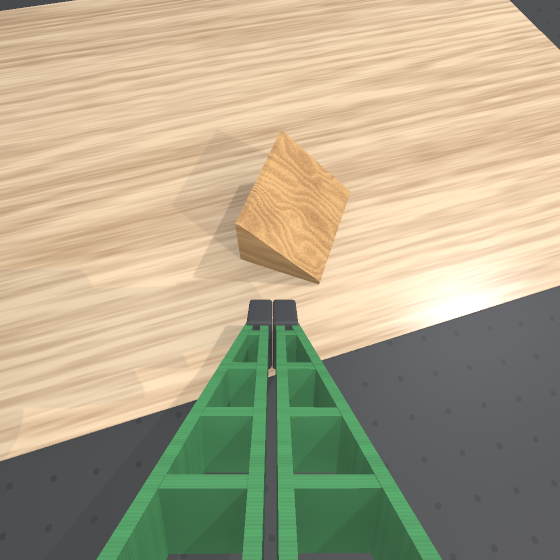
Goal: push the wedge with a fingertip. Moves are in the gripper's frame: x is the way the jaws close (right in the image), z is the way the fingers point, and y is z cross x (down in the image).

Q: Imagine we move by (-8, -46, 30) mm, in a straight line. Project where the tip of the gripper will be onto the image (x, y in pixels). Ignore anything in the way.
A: (253, 190)

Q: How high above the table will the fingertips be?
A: 23 mm

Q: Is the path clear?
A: No

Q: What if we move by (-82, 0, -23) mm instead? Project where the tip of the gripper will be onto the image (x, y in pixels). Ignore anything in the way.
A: (26, 352)

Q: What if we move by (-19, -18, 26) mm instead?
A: (229, 257)
